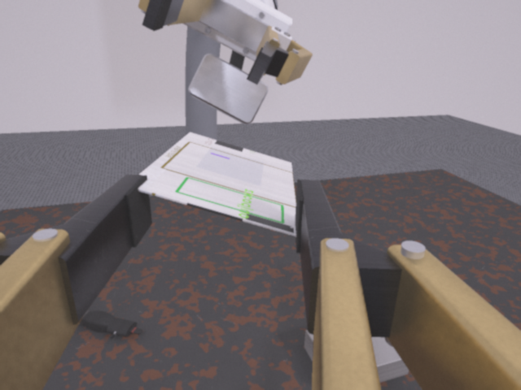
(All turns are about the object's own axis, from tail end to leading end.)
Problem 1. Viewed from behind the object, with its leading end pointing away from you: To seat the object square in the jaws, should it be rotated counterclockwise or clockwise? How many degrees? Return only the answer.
counterclockwise, 16 degrees

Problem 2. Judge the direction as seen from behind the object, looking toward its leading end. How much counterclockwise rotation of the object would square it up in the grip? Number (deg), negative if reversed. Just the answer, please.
16

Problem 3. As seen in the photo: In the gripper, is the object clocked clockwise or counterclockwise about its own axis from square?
clockwise
